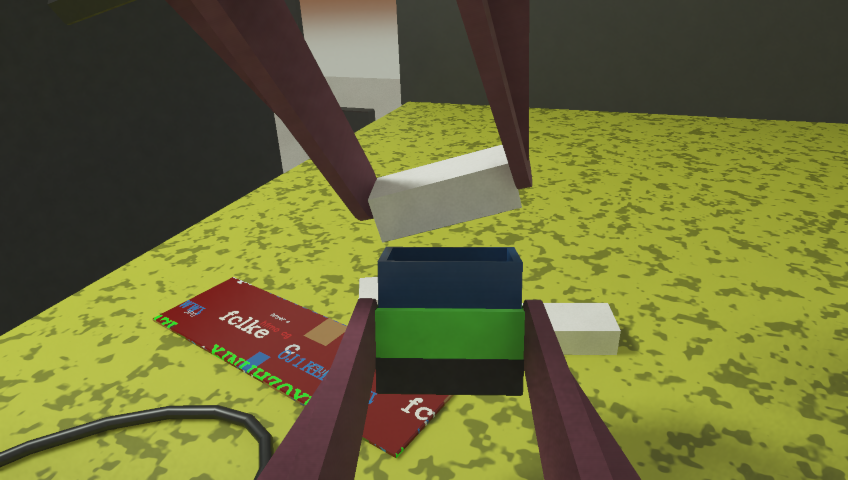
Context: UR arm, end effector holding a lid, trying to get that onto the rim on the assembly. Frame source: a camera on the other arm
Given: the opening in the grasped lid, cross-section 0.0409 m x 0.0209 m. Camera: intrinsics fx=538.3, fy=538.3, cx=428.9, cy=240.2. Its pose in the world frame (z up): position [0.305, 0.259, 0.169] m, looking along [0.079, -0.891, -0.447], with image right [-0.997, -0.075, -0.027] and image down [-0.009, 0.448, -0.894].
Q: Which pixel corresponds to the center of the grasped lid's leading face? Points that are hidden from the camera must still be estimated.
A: [450, 212]
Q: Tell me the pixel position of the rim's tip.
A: [449, 254]
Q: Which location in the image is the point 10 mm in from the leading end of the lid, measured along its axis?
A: [442, 184]
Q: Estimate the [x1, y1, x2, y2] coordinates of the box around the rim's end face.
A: [377, 246, 523, 262]
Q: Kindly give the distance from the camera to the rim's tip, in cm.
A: 15.8 cm
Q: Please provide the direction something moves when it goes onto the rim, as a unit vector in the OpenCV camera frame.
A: [0.00, 0.98, 0.20]
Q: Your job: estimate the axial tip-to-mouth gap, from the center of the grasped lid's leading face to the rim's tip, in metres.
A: 0.009
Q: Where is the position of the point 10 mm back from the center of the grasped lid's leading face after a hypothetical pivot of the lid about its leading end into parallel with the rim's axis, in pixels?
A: [450, 182]
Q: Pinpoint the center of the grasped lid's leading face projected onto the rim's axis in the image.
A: [449, 222]
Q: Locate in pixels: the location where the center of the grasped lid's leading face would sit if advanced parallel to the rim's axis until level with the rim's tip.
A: [450, 240]
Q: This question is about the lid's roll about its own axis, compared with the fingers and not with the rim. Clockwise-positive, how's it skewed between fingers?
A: -9°
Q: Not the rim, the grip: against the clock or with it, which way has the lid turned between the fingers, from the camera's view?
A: against
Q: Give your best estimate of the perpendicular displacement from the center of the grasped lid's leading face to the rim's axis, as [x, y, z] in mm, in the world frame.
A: [-0.6, 19.3, 5.3]
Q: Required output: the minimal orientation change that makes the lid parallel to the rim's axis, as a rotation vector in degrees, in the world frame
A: [12, -14, -4]
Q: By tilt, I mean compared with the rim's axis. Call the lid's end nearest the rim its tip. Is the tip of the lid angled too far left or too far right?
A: Too far right
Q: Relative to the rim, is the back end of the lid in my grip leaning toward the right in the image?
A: No
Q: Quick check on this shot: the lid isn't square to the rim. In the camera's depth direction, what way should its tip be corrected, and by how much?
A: Toward the camera, 11°
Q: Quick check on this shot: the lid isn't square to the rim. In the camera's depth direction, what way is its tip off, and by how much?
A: Away from the camera, 11°
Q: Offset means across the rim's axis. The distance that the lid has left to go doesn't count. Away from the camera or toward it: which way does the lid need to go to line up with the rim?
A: toward
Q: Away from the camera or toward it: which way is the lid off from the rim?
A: away
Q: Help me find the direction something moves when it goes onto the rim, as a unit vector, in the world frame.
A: [0.00, 0.26, -0.96]
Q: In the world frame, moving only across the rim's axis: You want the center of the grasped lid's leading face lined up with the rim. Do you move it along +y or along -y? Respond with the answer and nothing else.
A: +y
